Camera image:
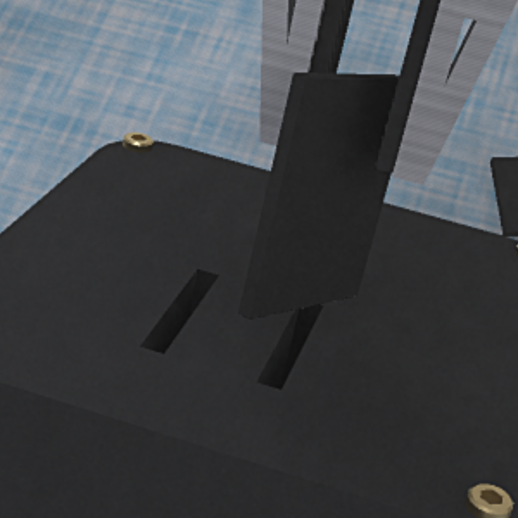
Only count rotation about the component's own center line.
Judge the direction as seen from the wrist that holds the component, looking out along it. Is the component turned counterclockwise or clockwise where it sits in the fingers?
Clockwise
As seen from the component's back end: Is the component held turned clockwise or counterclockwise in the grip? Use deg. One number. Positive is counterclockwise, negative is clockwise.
-31
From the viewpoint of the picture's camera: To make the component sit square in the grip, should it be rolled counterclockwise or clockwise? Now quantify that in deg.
Counterclockwise, 31°
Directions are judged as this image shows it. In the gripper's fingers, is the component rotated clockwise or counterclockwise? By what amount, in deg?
Clockwise, 31°
